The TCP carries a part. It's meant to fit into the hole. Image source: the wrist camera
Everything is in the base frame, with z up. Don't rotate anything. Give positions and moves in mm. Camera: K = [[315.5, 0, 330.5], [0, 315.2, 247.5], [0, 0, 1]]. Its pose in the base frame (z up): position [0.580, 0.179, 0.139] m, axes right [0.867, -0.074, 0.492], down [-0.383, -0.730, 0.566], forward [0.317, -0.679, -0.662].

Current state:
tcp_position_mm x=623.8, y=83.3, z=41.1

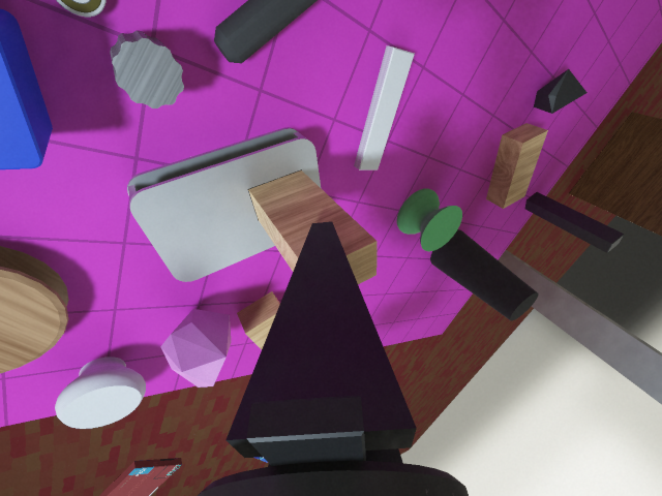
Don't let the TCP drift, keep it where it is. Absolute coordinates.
x=623.8, y=83.3, z=41.1
